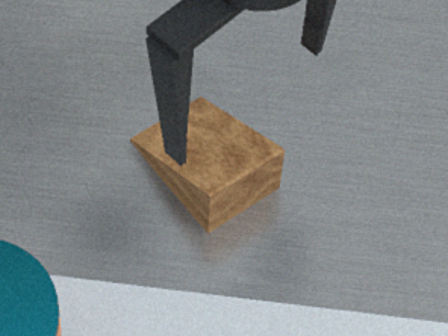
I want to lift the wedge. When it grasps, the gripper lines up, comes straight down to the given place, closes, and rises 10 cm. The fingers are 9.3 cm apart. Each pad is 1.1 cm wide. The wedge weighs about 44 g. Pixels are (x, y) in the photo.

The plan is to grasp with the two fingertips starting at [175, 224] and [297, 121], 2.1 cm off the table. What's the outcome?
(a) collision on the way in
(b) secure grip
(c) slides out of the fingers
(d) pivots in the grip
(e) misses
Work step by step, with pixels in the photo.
Way in: clear.
The fingers overlap it by 1.6 cm from their tips.
Width at the pads: 4.9 cm
Once gripped, the pads press on it about 5° from head-on.
Weight: about 44 g
Center of mass: [216, 164], 1.5 cm horizontally from the middle of where it's gripped
The pads can hold that.
Answer: b
